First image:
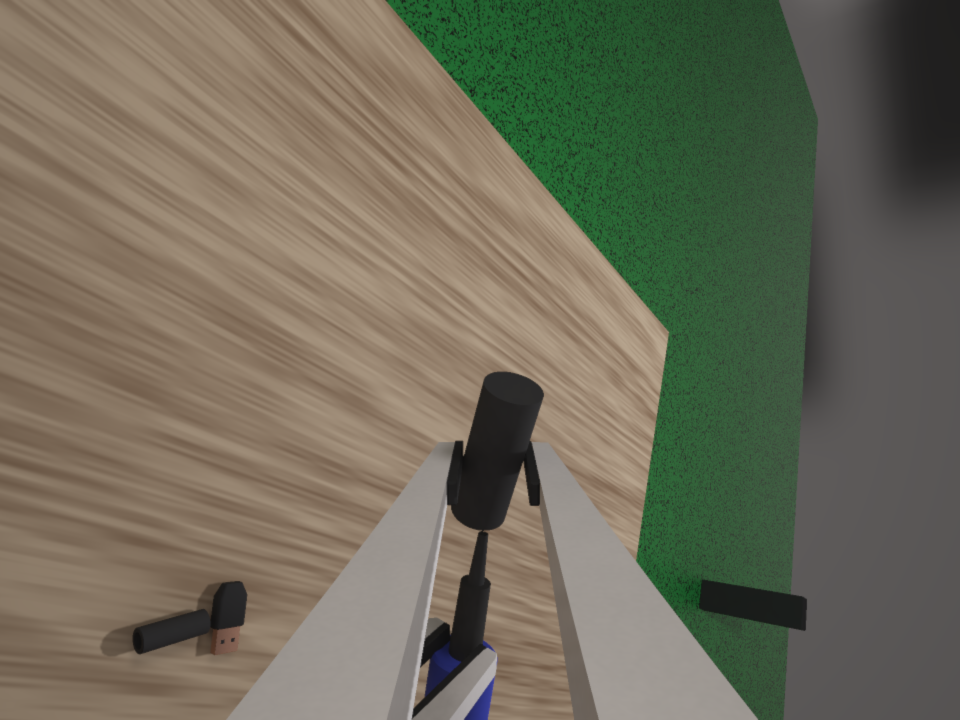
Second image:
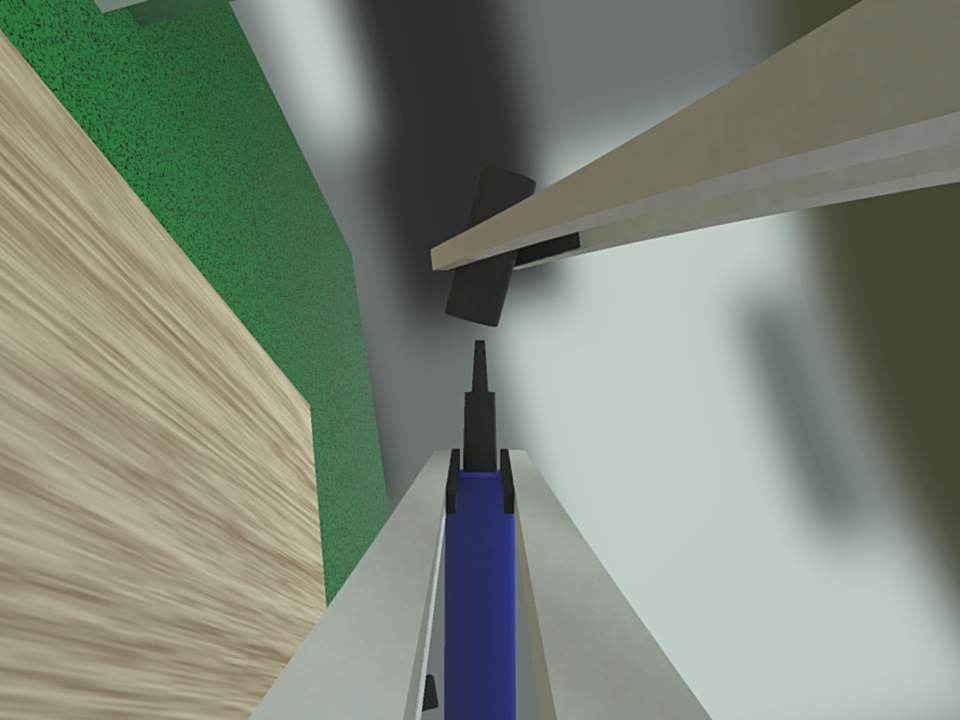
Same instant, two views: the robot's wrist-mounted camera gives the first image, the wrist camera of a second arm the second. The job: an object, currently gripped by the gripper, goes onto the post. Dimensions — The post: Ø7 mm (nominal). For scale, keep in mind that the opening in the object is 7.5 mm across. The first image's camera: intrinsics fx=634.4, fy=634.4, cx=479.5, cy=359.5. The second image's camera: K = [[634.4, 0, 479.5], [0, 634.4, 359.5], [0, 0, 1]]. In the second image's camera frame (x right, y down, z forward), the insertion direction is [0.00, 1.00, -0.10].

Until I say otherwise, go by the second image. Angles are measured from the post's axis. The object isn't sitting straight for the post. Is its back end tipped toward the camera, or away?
Toward
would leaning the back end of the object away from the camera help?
yes
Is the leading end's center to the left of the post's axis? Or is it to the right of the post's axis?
left
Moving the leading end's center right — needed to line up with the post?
yes
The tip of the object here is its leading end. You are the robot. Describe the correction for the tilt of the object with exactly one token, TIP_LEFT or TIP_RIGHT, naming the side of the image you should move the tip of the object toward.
TIP_RIGHT
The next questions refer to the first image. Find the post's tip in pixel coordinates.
(483, 533)
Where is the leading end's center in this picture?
(477, 511)
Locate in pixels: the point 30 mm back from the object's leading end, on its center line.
(513, 387)
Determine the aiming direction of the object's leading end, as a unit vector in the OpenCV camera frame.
[-0.22, 0.86, 0.45]
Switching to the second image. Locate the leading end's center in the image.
(470, 320)
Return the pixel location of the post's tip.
(479, 340)
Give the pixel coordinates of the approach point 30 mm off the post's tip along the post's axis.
(479, 199)
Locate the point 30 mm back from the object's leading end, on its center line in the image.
(509, 176)
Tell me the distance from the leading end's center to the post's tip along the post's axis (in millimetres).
4.2 mm
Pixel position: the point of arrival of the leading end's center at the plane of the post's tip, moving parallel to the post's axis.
(470, 340)
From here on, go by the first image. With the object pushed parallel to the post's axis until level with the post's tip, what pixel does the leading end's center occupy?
(474, 530)
